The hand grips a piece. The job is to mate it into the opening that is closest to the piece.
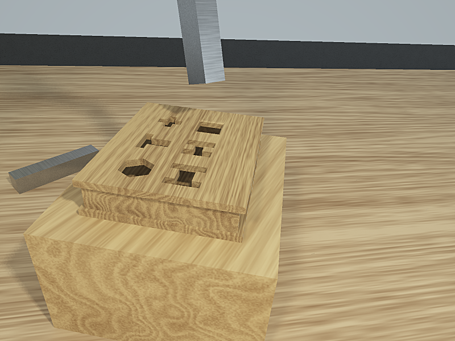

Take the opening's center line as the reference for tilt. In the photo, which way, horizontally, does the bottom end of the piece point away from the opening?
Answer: Right

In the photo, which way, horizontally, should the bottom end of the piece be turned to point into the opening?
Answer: Left

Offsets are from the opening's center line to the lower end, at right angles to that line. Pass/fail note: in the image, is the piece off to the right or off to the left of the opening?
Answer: Off to the left

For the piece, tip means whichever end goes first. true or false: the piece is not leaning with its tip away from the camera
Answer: true
